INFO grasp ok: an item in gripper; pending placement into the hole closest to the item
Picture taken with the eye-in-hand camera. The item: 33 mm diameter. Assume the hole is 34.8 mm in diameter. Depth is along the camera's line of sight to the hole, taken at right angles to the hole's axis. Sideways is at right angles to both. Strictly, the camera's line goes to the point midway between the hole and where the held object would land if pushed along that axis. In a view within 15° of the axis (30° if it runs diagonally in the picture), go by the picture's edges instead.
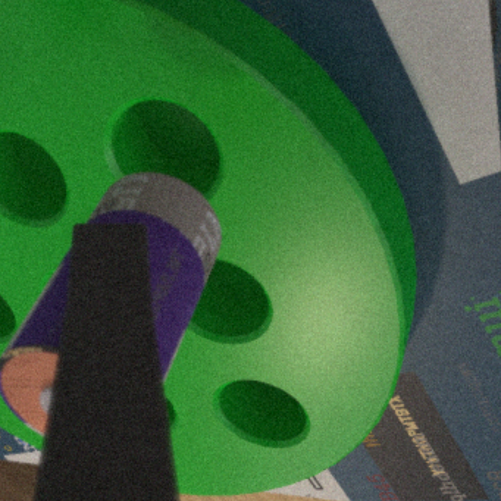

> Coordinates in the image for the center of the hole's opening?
(161, 157)

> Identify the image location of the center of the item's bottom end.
(159, 227)

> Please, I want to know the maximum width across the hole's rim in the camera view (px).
116

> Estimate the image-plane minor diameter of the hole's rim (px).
94

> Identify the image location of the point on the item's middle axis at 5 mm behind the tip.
(153, 238)

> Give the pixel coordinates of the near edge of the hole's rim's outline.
(189, 115)

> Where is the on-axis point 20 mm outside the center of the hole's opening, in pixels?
(135, 194)

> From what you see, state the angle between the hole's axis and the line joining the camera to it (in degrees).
38

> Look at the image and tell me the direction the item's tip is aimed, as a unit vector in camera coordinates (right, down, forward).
[0.35, -0.68, 0.64]

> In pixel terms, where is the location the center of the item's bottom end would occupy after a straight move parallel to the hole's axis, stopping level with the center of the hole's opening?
(205, 155)

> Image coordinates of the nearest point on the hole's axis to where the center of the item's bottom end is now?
(112, 227)

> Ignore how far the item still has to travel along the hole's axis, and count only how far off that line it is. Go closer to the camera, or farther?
Farther.

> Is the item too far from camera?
No

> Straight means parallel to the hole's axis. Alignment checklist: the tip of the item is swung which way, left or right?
left

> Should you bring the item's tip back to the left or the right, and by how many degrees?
The right, 3°
